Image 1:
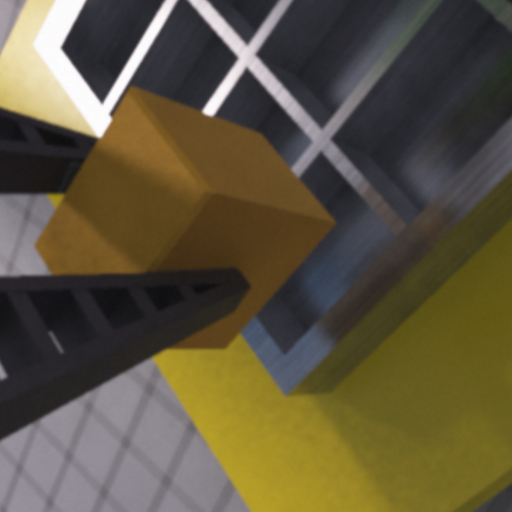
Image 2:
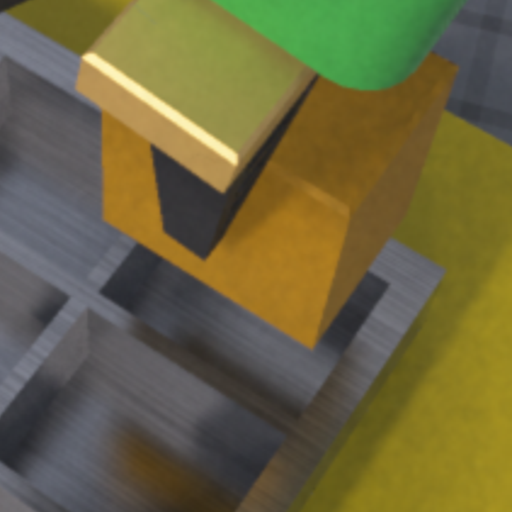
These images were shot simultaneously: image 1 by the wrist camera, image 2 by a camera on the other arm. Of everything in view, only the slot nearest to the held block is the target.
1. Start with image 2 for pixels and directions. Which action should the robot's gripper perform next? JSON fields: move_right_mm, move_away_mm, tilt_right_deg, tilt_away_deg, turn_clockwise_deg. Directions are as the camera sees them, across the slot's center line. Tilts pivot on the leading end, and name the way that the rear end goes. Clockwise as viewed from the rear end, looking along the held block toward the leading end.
{"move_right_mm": 0.1, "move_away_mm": -0.1, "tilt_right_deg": 0, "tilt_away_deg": 0, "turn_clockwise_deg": 0}
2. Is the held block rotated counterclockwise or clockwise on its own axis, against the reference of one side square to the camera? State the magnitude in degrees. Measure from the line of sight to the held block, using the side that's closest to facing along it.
Clockwise, 24.2 degrees
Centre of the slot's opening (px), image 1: (302, 255)
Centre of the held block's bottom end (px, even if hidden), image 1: (245, 245)
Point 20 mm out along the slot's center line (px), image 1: (252, 246)
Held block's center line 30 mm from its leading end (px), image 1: (147, 227)
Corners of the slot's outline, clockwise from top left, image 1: (320, 150), (397, 237), (284, 355), (222, 271)
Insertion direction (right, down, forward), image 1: [0.65, -0.06, 0.75]
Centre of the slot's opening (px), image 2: (244, 288)
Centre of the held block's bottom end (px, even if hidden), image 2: (254, 220)
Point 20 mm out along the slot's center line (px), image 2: (254, 229)
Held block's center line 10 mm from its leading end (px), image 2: (260, 185)
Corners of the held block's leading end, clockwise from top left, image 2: (205, 106), (397, 218), (309, 344), (111, 221)
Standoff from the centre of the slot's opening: 22.6 mm
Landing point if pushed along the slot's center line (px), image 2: (243, 287)
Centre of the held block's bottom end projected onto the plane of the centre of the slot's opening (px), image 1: (302, 255)
